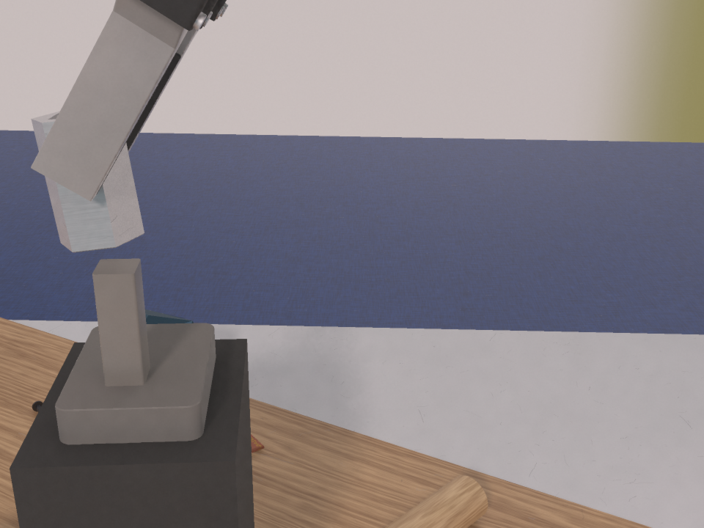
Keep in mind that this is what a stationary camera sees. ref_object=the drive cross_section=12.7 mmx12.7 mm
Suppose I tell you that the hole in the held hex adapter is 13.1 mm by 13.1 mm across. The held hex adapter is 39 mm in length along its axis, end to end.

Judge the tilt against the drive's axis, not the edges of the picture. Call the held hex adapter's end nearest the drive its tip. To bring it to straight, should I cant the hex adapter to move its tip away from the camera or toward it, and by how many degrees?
Tip away from the camera, 4°

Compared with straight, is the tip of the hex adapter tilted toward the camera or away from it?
The tip is tilted 4° toward the camera.

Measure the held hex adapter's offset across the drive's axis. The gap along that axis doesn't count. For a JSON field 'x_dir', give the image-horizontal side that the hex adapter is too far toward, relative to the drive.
left

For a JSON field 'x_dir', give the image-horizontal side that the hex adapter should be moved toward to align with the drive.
right

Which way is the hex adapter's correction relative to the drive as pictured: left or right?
Right

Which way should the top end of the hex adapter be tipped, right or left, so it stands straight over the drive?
It should be tipped right.

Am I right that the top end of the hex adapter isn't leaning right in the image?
Yes

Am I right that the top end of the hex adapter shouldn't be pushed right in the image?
No

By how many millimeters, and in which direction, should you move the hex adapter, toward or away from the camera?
3.6 mm toward the camera

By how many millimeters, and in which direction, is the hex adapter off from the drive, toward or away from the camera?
3.6 mm away from the camera
